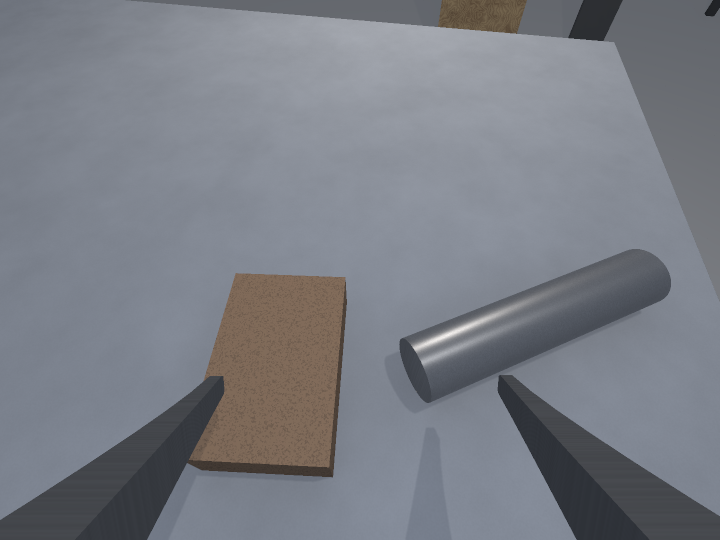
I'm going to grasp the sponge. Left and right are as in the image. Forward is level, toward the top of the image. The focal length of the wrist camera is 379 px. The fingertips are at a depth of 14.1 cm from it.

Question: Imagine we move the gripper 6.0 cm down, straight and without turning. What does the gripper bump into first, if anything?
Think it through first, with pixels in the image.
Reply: Path of the gripper's tip: (360, 383) to (361, 425)
Height above the table: 5.9 cm to -0.1 cm
After 3.1 cm, a finger hits the sponge at (244, 414).
Answer: The sponge

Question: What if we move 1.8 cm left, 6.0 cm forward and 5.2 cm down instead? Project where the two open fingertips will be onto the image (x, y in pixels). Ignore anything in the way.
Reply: (242, 312) and (418, 311)

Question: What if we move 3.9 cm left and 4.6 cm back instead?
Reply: (60, 535) and (400, 534)

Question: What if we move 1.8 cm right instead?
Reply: (271, 383) and (545, 382)

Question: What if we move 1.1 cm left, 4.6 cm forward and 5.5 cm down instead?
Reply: (249, 337) and (431, 336)

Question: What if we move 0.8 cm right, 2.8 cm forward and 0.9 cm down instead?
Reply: (261, 326) and (496, 325)

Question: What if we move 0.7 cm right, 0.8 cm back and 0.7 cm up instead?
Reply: (233, 400) and (529, 399)

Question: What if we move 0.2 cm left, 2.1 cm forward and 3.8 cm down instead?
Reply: (252, 367) and (462, 367)

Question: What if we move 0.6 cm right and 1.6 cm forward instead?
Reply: (246, 343) and (503, 343)
